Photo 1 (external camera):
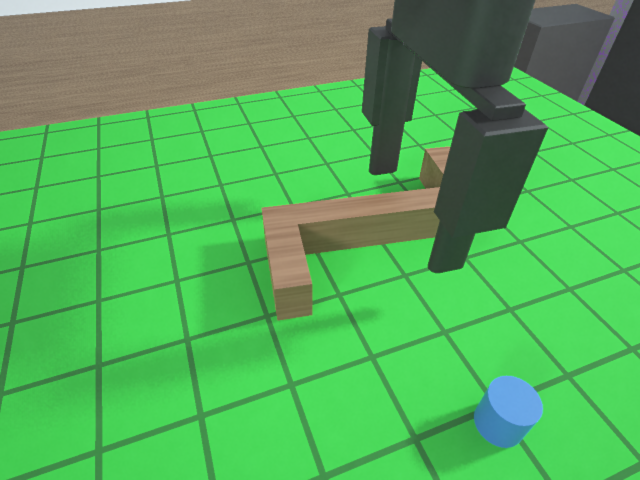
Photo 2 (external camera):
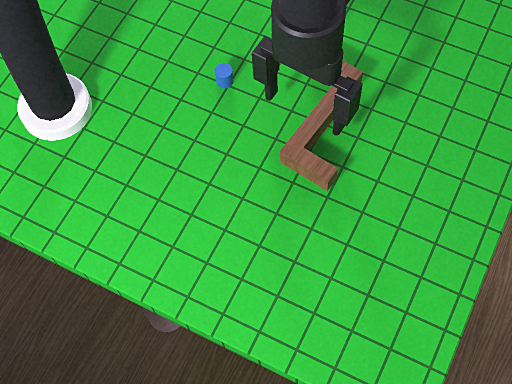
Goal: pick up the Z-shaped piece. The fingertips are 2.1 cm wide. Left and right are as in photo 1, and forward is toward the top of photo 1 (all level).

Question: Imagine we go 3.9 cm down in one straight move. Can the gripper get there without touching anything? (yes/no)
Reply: no
